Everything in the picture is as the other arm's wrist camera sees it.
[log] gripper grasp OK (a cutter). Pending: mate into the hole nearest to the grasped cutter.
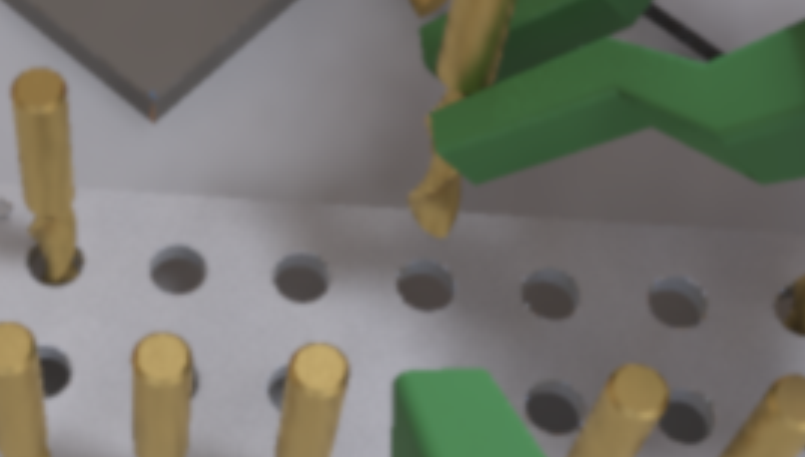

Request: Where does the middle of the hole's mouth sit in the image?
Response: (426, 285)
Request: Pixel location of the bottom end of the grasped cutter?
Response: (428, 219)
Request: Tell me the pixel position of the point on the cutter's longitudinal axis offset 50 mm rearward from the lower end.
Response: (479, 18)
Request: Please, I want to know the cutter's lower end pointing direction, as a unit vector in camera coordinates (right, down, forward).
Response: [0.01, 0.49, 0.87]
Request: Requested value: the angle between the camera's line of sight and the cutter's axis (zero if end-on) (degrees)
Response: 34°
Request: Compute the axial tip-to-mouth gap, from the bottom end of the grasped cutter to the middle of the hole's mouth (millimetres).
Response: 20 mm
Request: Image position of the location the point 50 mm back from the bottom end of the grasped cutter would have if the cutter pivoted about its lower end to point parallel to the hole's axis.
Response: (480, 30)
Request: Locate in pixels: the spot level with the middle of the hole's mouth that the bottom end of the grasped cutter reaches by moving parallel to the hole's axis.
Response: (412, 279)
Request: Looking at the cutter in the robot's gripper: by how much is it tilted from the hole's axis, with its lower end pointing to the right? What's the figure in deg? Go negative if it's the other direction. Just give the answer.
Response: 1
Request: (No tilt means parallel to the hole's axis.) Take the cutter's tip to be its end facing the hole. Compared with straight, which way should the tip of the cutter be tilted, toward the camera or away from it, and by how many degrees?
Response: Away from the camera, 2°
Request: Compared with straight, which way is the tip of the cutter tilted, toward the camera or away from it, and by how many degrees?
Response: Toward the camera, 2°
